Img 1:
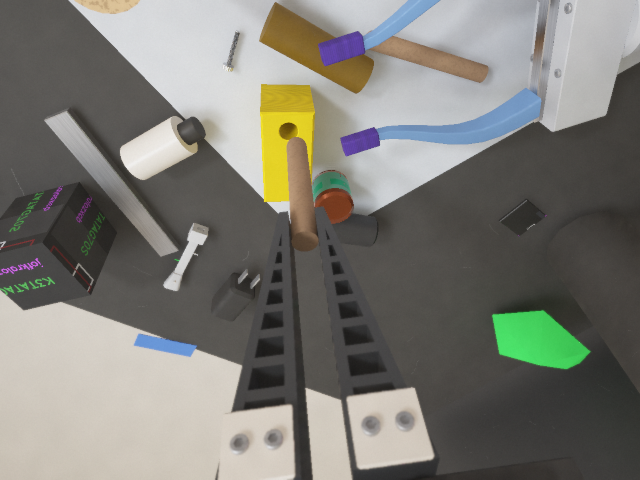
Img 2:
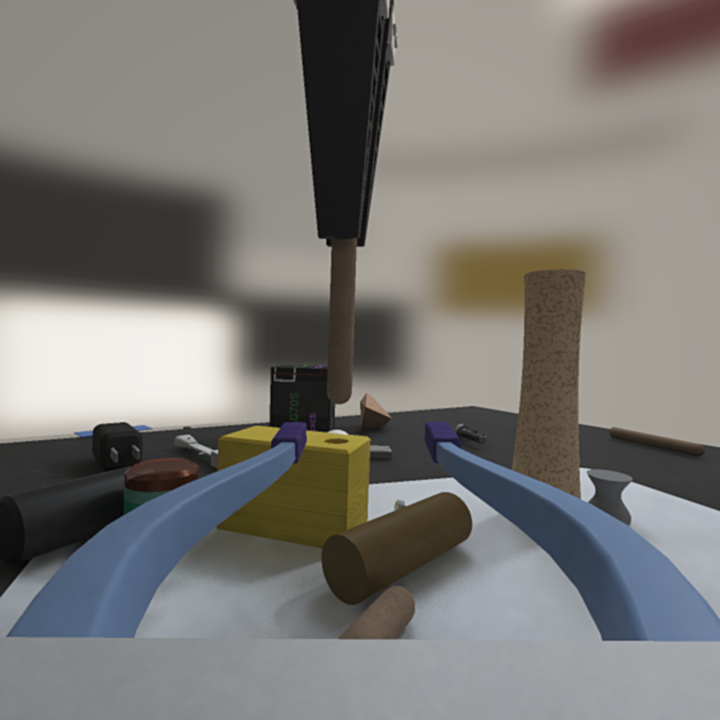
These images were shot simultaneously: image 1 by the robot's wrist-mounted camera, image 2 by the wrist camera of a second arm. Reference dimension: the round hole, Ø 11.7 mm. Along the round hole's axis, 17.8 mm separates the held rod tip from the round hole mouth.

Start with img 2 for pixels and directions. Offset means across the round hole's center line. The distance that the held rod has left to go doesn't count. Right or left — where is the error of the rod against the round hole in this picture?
Right
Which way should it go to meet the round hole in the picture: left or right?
Left
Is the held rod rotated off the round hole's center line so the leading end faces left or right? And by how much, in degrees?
0°
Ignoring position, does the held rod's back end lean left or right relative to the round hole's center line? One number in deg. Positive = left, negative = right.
0
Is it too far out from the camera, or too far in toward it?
Too far in toward the camera, 4.2 mm.
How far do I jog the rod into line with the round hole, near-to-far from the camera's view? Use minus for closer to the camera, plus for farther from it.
+4.2 mm
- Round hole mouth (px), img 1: (288, 131)
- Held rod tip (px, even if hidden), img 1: (296, 142)
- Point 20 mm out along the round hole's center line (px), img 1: (290, 148)
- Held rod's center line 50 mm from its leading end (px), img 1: (300, 192)
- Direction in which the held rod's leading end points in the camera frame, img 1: [-0.09, -0.66, 0.75]
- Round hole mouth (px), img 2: (335, 440)
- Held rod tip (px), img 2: (339, 404)
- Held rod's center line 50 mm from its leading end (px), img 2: (342, 294)
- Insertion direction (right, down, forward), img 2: [-0.03, 1.00, 0.03]
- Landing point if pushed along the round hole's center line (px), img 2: (337, 442)
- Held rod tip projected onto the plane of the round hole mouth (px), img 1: (294, 128)
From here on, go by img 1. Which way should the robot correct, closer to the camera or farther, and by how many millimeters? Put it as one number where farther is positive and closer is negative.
+2.1 mm
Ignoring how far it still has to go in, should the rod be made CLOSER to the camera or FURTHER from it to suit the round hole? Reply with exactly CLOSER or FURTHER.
FURTHER
